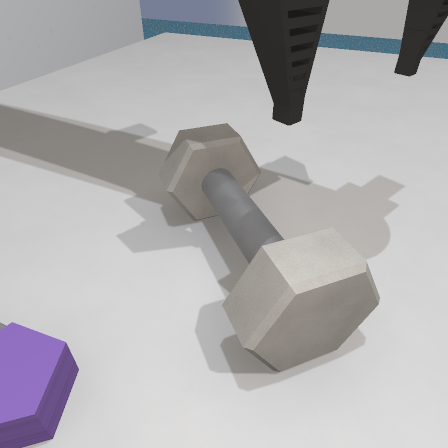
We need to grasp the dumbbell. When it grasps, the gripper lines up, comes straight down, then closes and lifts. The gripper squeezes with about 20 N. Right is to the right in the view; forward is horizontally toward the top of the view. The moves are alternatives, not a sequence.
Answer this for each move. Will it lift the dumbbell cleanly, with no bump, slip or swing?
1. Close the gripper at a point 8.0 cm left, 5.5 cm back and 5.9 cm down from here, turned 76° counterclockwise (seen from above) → No.
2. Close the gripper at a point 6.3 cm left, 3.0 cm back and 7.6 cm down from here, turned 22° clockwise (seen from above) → Yes.
